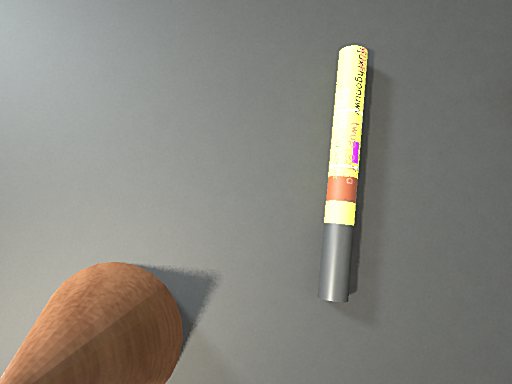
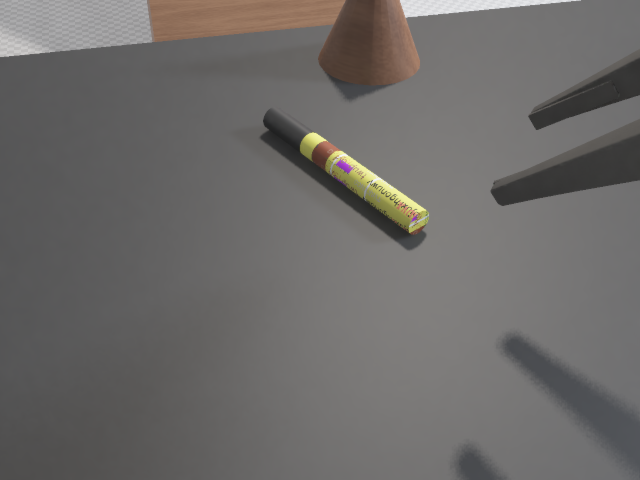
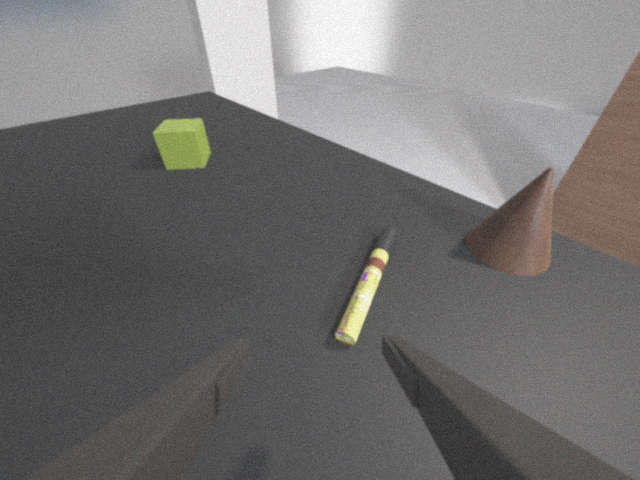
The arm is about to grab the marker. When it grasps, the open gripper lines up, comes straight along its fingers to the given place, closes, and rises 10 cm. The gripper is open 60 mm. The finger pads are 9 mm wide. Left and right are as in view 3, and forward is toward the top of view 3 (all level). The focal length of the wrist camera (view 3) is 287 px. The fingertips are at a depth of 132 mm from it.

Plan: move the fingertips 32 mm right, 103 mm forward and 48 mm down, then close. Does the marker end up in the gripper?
No

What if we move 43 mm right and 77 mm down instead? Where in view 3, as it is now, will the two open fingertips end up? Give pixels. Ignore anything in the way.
(338, 410) and (433, 407)

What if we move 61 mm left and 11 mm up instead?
(107, 334) and (245, 331)

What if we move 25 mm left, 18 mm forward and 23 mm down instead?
(219, 338) and (326, 336)

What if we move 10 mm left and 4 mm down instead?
(232, 351) and (359, 349)

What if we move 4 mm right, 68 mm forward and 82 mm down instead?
(287, 321) and (359, 320)

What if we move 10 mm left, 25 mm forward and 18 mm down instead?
(246, 322) and (352, 319)

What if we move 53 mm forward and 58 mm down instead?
(277, 321) and (359, 319)
